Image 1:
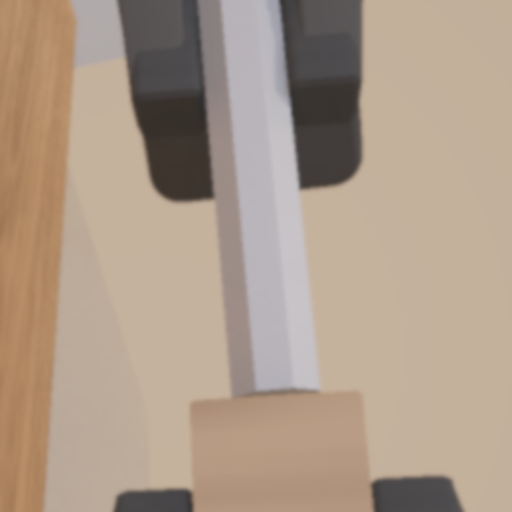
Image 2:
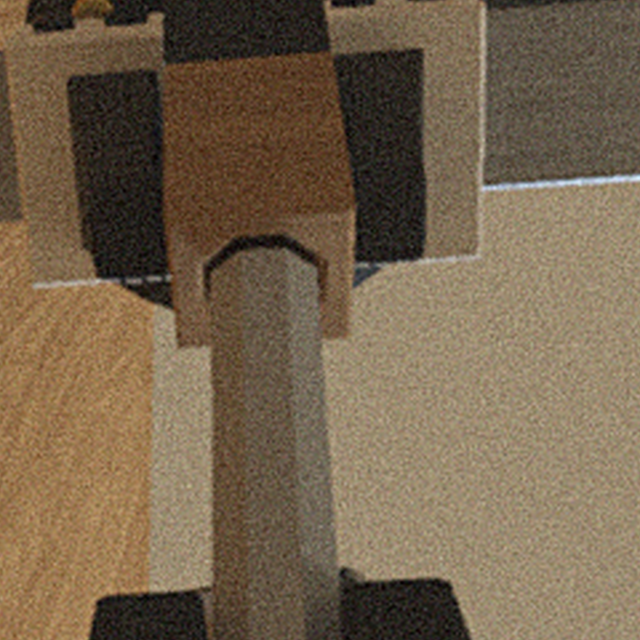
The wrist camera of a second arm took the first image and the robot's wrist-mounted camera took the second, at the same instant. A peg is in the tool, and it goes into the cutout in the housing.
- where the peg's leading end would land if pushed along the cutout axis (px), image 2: (262,268)
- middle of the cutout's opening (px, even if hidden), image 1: (276,414)
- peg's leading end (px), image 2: (263,285)
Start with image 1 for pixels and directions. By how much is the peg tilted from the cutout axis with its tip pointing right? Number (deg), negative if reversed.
+2
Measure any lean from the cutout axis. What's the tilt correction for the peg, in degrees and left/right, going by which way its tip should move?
2° left
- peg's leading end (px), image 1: (275,397)
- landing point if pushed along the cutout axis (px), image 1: (277,418)
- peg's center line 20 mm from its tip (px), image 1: (256,198)
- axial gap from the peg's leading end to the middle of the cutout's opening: 2.0 mm
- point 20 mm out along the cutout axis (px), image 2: (276,478)
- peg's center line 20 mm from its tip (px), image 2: (271,498)
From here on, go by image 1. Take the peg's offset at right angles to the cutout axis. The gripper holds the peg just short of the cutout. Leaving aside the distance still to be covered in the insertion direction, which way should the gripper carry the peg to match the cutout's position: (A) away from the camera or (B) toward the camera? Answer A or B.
B
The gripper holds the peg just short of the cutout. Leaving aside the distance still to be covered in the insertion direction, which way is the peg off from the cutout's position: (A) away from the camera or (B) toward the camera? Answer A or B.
A
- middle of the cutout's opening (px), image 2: (261,283)
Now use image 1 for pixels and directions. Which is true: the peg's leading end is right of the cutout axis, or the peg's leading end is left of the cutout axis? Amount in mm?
right, 0.1 mm
